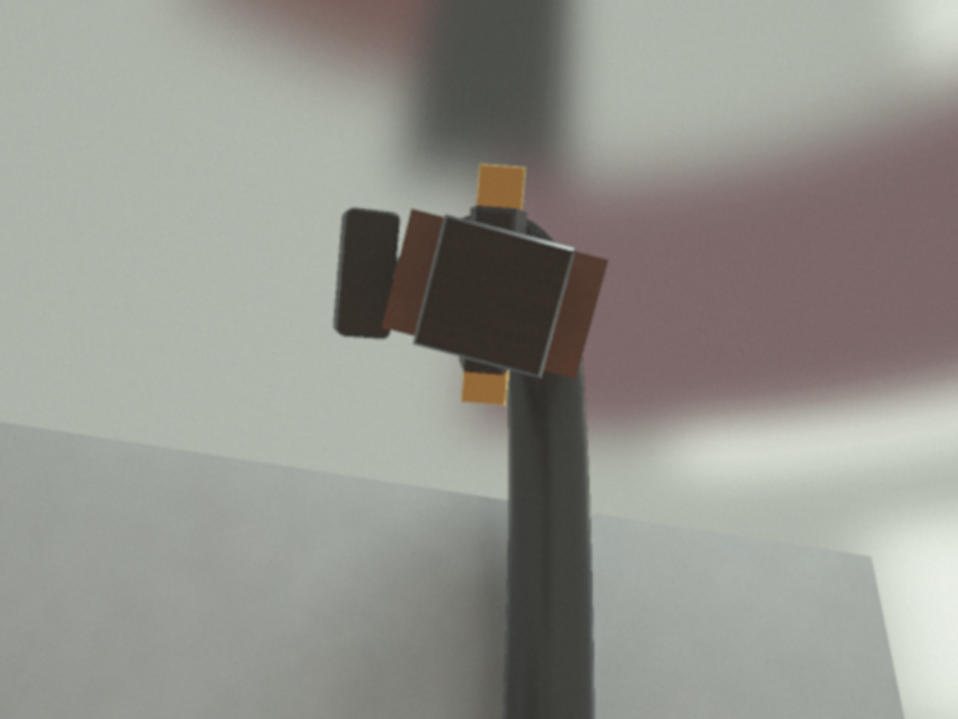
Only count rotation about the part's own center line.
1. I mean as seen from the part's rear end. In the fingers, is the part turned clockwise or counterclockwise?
Counterclockwise
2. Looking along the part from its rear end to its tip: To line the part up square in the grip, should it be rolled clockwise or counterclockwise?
Clockwise
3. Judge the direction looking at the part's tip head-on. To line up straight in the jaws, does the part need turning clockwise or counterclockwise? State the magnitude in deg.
Counterclockwise, 10°
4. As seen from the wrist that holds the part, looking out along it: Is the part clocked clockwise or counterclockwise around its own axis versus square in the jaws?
Counterclockwise
